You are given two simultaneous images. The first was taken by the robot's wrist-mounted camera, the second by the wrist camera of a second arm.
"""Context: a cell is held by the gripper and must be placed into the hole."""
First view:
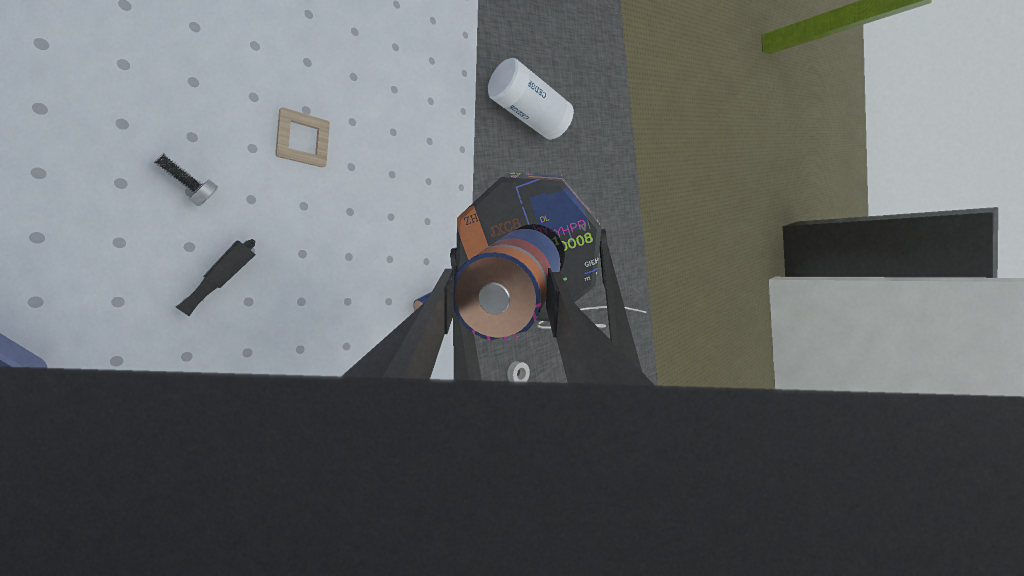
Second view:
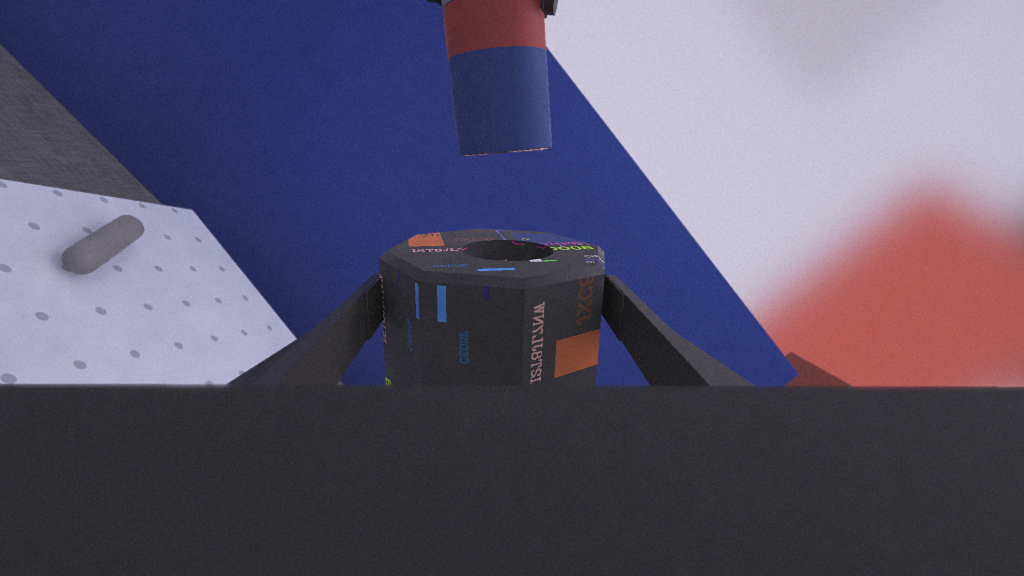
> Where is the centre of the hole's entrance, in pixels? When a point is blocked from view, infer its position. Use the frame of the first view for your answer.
(533, 255)
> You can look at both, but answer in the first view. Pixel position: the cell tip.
(526, 263)
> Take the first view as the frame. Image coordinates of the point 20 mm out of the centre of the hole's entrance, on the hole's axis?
(531, 265)
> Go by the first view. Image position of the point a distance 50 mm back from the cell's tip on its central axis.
(494, 298)
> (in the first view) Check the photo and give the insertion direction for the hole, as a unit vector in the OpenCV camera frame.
[0.10, -0.26, 0.96]
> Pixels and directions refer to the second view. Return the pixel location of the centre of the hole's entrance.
(507, 249)
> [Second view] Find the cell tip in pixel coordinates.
(505, 152)
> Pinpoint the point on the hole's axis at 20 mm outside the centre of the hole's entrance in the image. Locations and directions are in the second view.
(509, 178)
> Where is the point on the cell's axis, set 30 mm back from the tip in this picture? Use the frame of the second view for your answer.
(495, 33)
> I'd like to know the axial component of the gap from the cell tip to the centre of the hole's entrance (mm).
27.0 mm
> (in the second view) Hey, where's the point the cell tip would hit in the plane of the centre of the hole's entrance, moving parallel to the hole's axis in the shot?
(503, 247)
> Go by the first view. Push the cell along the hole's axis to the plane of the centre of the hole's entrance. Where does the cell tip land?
(530, 249)
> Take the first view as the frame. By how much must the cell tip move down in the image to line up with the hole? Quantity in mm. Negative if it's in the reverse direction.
2.4
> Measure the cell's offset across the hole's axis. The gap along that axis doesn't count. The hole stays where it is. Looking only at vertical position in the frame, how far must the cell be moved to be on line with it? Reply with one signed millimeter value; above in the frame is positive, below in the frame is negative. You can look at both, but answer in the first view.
-2.4 mm
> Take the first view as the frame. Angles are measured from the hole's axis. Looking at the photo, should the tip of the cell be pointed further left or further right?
It should be pointed further left.
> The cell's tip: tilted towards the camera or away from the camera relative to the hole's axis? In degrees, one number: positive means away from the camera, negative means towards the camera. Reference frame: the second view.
-1
